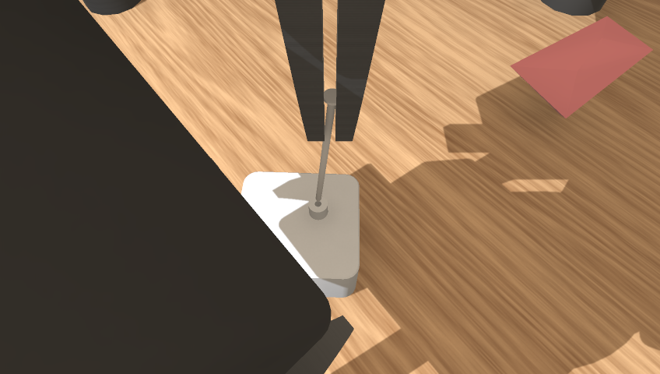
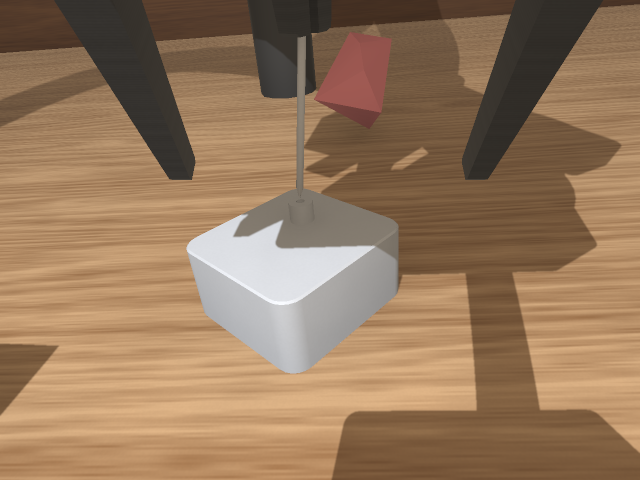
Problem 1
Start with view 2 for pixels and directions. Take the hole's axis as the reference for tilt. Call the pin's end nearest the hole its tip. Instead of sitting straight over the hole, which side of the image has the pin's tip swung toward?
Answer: Left
